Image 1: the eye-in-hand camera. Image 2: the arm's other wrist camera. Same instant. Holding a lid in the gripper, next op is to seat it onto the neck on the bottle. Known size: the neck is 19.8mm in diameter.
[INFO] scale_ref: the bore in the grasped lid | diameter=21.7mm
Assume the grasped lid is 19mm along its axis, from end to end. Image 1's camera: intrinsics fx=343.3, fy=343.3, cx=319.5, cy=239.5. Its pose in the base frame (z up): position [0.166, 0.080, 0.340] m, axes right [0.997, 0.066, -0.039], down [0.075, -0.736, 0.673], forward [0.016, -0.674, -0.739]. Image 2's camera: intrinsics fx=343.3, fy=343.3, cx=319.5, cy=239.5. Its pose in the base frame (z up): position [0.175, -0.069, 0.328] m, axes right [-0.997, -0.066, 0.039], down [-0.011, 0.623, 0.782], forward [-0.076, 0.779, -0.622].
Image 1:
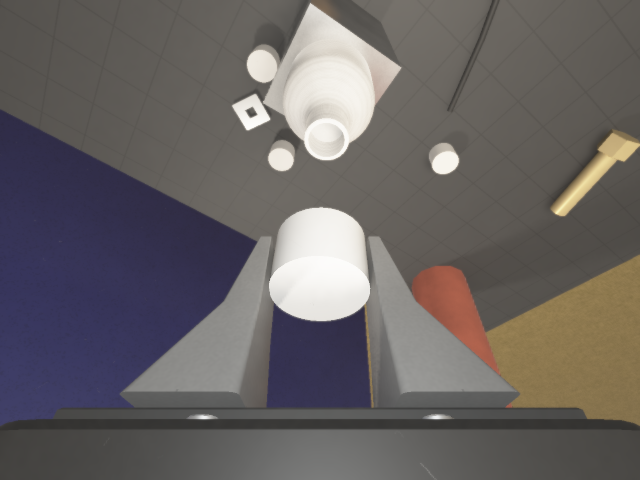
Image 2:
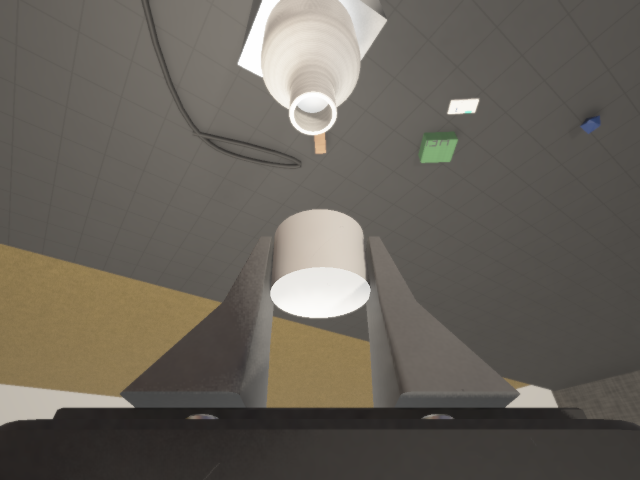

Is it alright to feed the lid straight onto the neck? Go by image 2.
Yes. It's lined up and straight, so push it straight on.
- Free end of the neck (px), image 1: [326, 140]
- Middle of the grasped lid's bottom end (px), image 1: [320, 242]
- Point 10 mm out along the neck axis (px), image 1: [325, 151]
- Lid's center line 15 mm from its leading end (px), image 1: [319, 280]
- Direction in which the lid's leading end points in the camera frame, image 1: [0.02, -0.68, 0.74]
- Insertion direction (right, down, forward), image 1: [0.04, -0.67, 0.74]
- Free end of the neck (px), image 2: [313, 114]
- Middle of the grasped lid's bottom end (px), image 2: [319, 239]
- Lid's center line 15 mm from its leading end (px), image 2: [320, 282]
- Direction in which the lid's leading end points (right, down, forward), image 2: [-0.02, -0.78, 0.62]
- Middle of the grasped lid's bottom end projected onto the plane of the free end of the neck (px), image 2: [313, 115]
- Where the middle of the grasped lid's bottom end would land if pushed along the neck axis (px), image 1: [326, 140]

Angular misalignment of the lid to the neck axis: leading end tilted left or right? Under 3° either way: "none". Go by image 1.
none

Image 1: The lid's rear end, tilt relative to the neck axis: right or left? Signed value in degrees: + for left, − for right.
-1

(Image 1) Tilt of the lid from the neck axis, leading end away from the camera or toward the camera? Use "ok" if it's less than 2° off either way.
ok

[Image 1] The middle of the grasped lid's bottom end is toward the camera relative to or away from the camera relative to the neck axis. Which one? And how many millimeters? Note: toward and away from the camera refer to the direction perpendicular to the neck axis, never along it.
Toward, 0.1 mm
